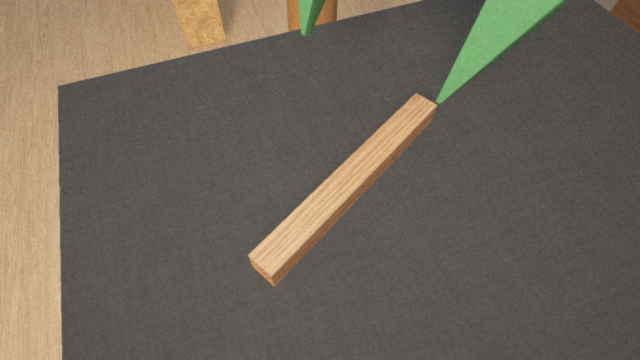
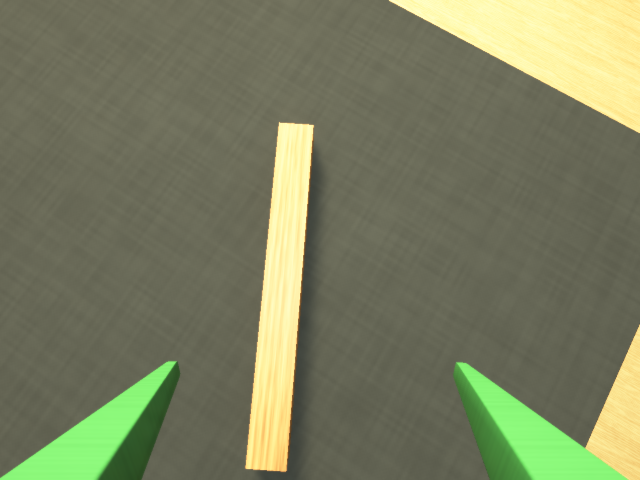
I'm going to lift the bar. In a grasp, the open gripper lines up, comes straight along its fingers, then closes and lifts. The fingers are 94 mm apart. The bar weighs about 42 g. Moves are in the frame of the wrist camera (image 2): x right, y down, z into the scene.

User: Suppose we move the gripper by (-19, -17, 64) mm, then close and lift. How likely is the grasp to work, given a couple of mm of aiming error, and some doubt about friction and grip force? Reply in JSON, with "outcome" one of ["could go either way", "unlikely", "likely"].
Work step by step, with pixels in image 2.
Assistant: Open fingertips: (192, 289) and (370, 290)
Their height above the table: 18 mm
Way in: clear.
The fingers overlap it by 4 mm from their tips.
Width at the pads: 19 mm
Once gripped, the pads press on it about 5° from head-on.
Weight: about 42 g
Center of mass: (284, 283)
The pads can hold that.
Answer: {"outcome": "likely"}

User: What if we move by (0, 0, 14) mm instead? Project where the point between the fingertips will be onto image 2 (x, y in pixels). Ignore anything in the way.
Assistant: (317, 354)

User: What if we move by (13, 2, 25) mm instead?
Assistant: (348, 349)

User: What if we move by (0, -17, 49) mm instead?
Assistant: (317, 294)

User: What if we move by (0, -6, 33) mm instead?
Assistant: (317, 326)

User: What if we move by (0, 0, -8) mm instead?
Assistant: (316, 377)
